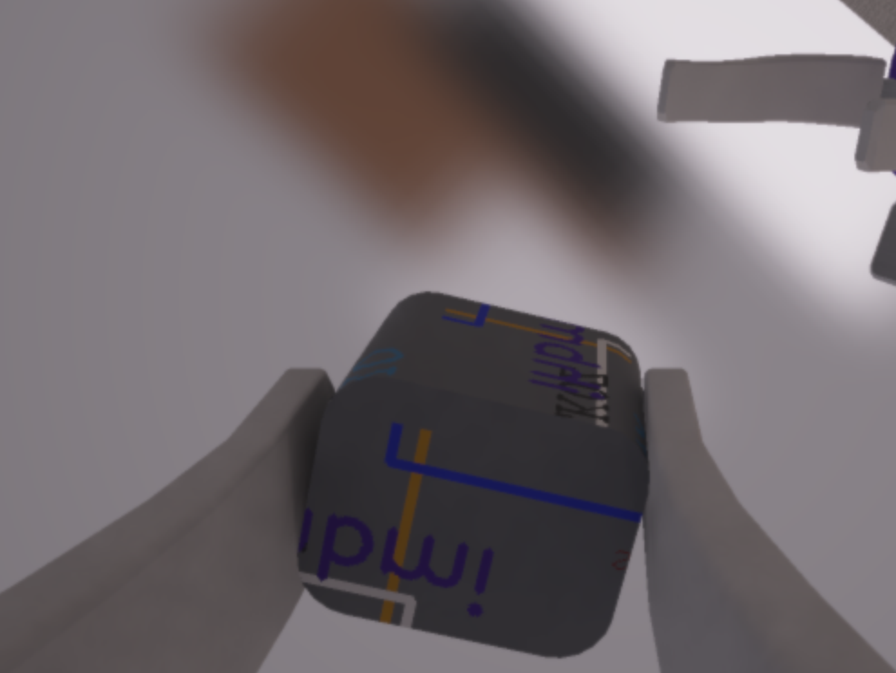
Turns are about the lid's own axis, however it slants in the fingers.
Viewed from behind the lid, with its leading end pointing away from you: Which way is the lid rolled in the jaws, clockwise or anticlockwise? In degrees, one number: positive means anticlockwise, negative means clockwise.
-14
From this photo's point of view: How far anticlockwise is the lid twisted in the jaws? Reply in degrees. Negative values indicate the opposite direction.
-14
